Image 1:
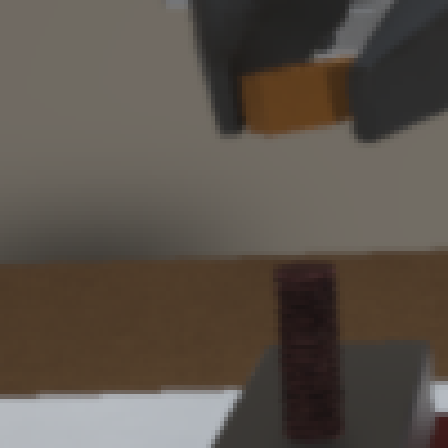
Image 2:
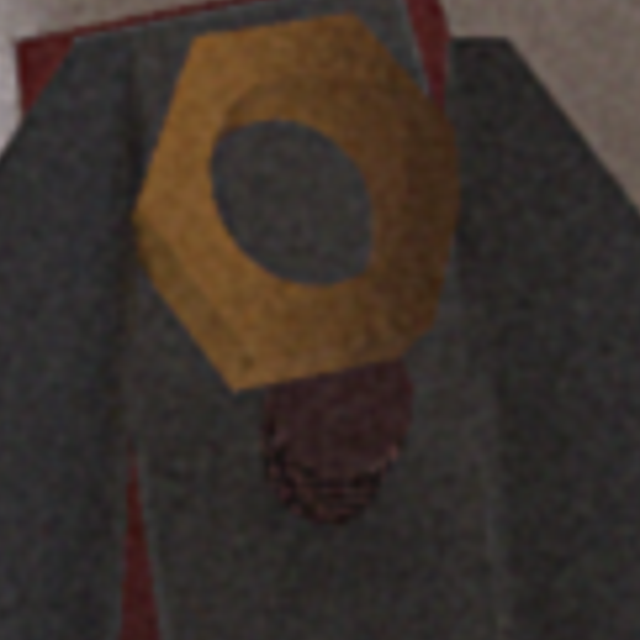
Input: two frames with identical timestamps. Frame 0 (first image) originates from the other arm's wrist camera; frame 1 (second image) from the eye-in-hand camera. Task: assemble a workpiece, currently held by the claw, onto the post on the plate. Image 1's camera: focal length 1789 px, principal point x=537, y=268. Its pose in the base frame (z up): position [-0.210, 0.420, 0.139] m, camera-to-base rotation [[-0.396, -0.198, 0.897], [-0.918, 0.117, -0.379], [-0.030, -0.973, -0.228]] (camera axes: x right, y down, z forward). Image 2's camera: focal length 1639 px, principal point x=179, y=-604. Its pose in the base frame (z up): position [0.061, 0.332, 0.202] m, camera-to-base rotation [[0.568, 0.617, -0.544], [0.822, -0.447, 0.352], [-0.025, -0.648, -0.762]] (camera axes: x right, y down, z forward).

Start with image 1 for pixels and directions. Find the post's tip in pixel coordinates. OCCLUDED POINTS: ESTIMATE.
x=304, y=268
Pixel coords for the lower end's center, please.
x=310, y=124
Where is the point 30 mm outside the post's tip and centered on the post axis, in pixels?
x=292, y=71
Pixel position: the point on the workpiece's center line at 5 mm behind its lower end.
x=304, y=90
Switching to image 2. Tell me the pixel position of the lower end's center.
x=282, y=216
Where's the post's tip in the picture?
x=339, y=389
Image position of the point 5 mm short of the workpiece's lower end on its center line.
x=297, y=192
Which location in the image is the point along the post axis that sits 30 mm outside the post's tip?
x=367, y=284
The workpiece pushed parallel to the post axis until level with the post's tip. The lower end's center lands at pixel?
x=274, y=304
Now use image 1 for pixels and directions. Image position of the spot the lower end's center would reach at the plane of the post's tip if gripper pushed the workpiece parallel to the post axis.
x=319, y=276
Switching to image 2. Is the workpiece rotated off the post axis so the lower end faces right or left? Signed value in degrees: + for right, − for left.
-8.1
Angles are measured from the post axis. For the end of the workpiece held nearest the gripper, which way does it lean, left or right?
right
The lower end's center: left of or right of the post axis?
left
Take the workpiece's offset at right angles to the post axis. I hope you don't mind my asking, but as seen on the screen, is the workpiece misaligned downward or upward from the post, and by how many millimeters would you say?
Upward, 5 mm
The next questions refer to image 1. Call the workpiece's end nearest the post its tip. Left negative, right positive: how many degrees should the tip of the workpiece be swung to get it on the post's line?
-7.6°
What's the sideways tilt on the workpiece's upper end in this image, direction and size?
Left, 7.6°
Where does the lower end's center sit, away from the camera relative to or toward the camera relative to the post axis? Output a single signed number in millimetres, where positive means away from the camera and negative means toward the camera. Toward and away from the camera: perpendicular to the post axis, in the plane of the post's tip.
-6
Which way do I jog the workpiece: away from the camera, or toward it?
away
